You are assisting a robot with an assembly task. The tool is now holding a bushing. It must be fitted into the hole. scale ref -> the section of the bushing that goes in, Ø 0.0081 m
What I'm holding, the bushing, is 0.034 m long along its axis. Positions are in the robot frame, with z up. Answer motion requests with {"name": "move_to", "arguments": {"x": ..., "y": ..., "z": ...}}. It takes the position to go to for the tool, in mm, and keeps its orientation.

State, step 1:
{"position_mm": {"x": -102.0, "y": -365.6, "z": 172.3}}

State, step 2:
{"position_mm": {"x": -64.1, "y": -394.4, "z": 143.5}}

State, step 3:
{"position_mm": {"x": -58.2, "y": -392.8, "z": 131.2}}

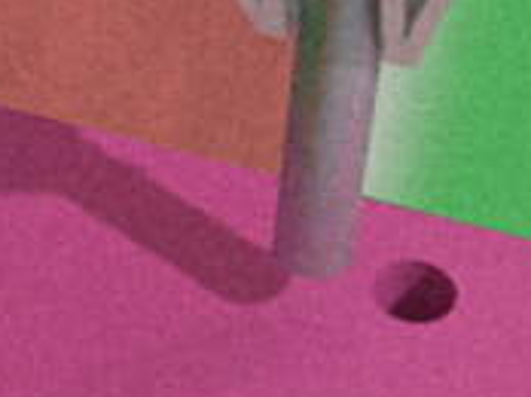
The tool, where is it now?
{"x": -58.2, "y": -392.8, "z": 131.2}
